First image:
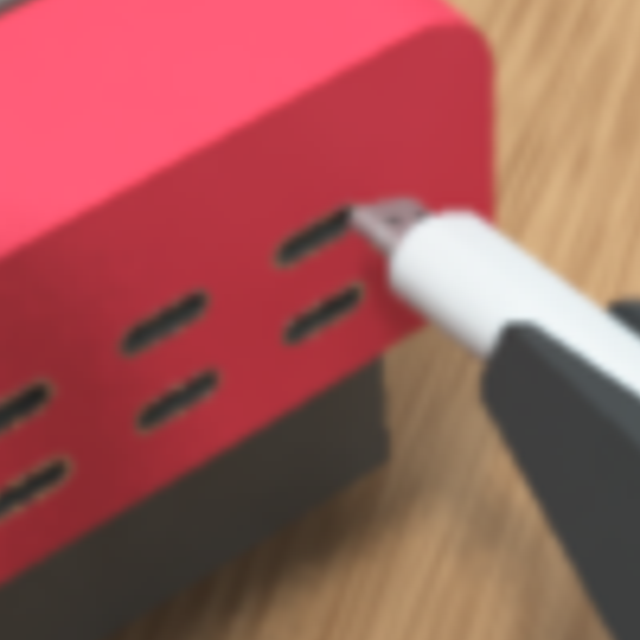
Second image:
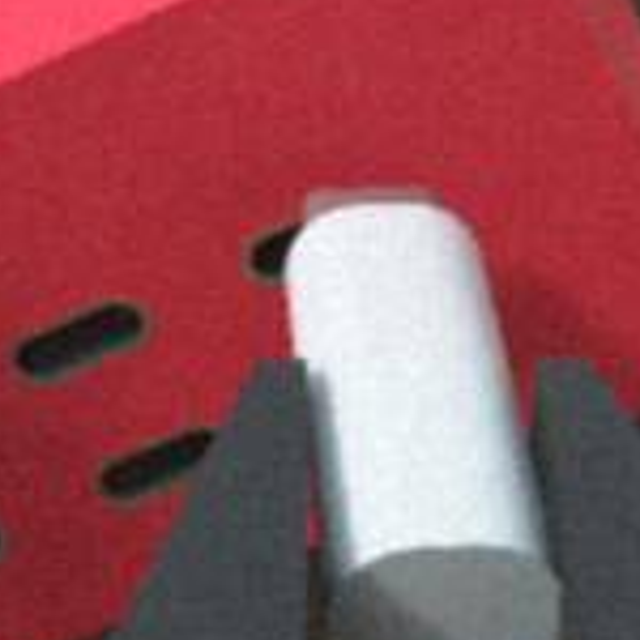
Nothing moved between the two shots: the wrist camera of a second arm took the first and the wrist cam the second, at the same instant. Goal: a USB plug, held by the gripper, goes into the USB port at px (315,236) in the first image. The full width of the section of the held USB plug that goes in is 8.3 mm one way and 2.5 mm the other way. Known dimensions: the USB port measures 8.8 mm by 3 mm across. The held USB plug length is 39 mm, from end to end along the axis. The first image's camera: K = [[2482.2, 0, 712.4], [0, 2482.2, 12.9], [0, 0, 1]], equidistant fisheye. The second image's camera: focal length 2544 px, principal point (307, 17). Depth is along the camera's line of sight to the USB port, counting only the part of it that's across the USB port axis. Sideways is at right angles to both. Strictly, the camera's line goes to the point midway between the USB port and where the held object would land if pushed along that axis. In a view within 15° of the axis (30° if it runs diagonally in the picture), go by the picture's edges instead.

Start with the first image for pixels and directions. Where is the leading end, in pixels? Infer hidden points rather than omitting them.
(379, 211)
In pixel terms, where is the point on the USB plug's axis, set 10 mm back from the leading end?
(454, 269)
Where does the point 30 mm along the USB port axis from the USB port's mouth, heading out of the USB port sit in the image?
(522, 437)
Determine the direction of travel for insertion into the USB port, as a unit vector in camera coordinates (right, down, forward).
[-0.67, -0.52, 0.53]
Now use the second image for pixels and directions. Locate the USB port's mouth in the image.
(315, 239)
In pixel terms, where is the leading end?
(372, 204)
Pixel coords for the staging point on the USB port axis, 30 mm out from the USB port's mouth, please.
(315, 559)
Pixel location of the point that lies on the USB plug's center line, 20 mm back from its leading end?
(405, 389)
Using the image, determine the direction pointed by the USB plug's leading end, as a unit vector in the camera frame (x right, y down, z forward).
[-0.07, -0.42, 0.90]
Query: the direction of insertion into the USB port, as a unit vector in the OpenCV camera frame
[0.00, -0.47, 0.88]
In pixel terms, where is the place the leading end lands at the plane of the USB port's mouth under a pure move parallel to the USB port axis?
(370, 176)
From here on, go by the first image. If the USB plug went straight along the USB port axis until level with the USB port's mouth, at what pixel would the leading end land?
(358, 192)
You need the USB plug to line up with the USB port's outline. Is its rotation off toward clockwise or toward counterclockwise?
It's off toward clockwise.
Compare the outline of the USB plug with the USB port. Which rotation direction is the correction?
Counterclockwise
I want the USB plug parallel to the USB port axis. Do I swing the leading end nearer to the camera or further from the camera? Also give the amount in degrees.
1 degree further
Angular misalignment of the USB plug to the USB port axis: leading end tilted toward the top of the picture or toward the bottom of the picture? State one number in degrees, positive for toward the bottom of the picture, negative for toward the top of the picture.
5
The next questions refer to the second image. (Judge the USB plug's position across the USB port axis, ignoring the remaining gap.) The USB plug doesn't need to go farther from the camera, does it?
Yes, it does.
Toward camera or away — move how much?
4.5 mm away from the camera.
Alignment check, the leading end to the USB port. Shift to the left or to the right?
left
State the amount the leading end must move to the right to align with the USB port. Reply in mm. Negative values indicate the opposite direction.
-3.5
